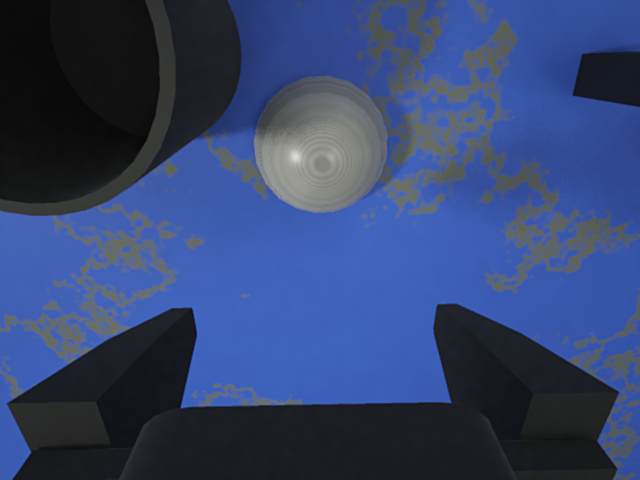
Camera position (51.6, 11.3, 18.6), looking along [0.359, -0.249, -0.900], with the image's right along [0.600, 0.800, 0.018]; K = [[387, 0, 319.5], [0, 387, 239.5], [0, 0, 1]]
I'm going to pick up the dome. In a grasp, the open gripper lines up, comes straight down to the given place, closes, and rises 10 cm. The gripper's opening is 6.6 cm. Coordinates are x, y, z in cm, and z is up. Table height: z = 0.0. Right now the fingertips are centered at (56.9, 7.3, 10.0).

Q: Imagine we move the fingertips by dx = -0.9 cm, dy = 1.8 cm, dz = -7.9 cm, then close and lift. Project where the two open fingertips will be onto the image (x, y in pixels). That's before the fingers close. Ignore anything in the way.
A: (258, 174) and (408, 173)

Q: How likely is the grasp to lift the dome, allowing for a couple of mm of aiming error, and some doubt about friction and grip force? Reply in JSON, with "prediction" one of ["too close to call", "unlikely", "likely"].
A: {"prediction": "unlikely"}
